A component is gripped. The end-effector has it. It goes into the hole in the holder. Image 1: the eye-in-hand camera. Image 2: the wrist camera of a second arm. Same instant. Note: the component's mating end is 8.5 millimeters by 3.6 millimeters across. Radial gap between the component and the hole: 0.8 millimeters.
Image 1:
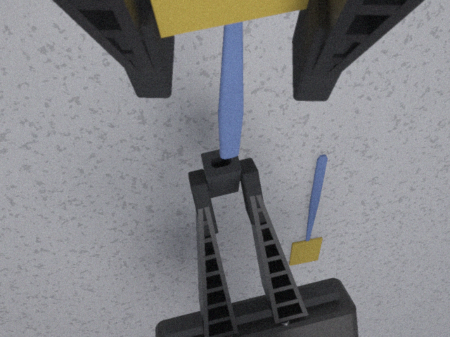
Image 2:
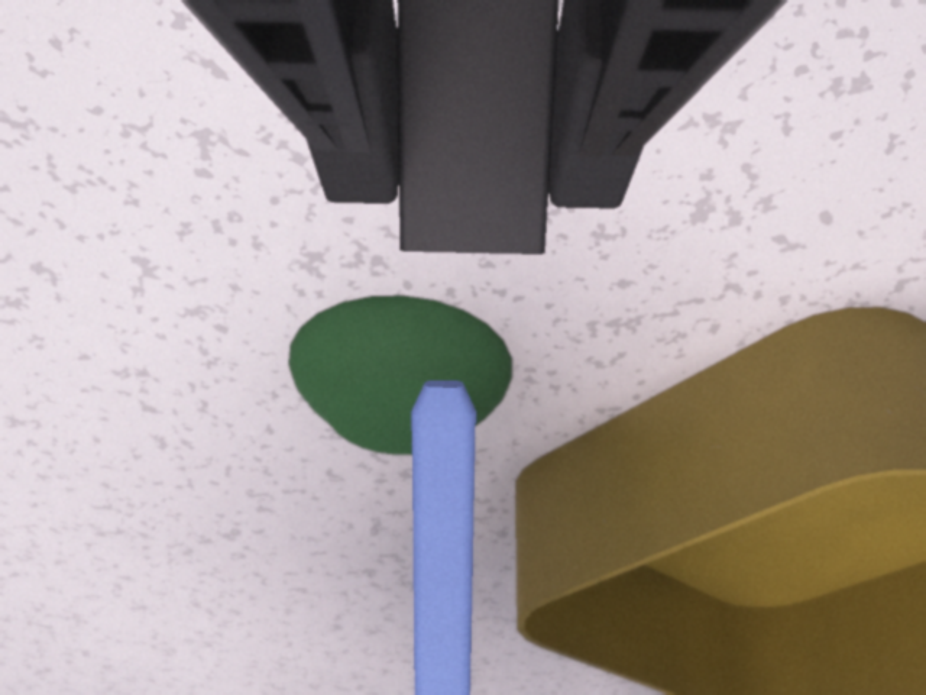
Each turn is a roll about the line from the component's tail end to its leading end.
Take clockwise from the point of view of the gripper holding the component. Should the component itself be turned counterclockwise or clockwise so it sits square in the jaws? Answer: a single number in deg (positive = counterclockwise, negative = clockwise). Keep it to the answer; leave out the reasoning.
-14
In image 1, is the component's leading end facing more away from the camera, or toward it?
Away
